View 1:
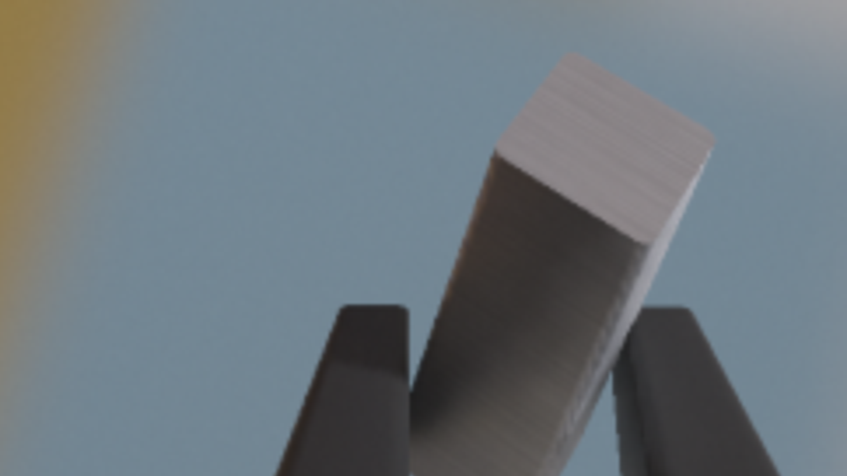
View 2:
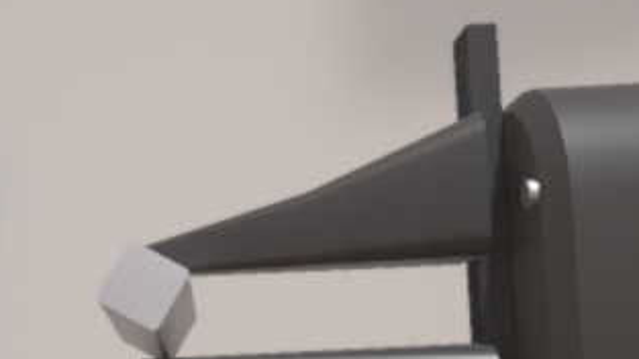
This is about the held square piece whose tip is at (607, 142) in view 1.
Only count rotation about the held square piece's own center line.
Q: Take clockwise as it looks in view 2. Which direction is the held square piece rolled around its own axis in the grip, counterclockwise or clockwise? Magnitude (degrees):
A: 31° clockwise
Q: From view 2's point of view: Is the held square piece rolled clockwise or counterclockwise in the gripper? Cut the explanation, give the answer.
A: Clockwise
